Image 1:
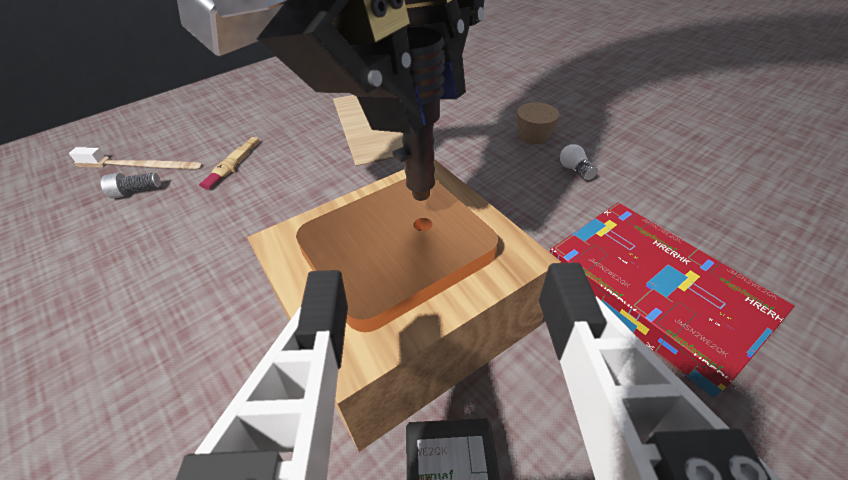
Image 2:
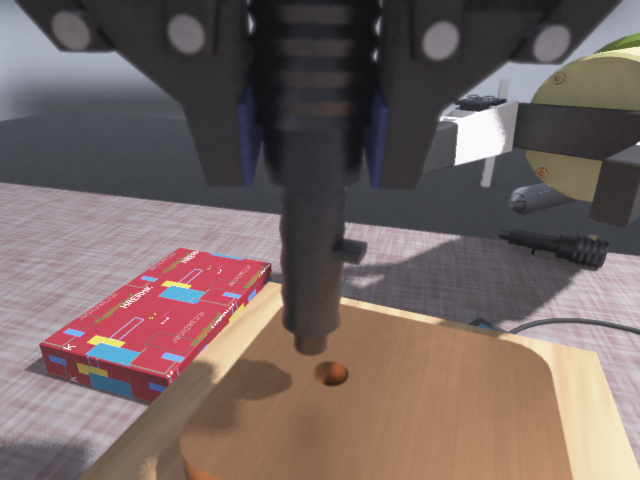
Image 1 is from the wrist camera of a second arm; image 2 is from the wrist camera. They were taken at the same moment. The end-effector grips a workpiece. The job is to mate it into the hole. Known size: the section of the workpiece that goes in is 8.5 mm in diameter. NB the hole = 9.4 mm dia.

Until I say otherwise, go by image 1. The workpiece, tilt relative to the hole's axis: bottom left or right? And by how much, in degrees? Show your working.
Bottom at (421, 195)
50 mm back along its center line: (415, 96)
If it were straight, that would be at (416, 97)
The difference has a component of 0.8 px left
At about 2.55 px/mm, that's 0.8 / 2.55 = 0.3 mm
Its top leans asin(0.3 / 50) = 0° that way
Answer: 0 deg
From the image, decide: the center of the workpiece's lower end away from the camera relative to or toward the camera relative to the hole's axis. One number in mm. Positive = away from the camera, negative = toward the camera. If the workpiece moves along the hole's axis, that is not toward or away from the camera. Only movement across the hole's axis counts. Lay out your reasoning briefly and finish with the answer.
Image 1: bottom at (421, 195), hole at (423, 224)
Image 2: bottom at (310, 344), hole at (330, 373)
Let g be the gap along the axis, d the offset away from image 1's camera, and s the offset to the right in image 1
s ≈ -0.3 mm
In image 1 it looks 13.9 mm out along the axis: 0.72 g + 0.7 d = 13.9
In image 2 it looks 6.3 mm out along the axis: 0.74 g - 0.44 d + 0.51 s = 6.3
Solving: g = 12.7 mm, d = 6.8 mm
Answer: +6.8
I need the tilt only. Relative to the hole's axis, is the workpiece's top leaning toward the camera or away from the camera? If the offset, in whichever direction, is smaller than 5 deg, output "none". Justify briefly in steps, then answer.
If it were straight, the workpiece would be seen about 50° from end-on
It's seen about 50° from end-on
Its top leans 50 - 50 = 0°
Answer: none
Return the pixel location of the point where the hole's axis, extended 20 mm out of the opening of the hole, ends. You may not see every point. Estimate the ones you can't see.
(421, 192)
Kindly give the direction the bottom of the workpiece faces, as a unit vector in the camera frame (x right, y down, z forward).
[0.04, 0.70, 0.72]
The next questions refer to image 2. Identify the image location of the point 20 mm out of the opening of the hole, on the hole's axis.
(333, 309)
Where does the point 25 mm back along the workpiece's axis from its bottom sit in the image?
(312, 251)
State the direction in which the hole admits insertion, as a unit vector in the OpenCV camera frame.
[-0.02, 0.91, 0.41]
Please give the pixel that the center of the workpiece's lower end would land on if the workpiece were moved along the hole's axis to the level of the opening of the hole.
(310, 385)
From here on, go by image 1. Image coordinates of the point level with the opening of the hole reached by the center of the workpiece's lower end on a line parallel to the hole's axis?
(422, 214)
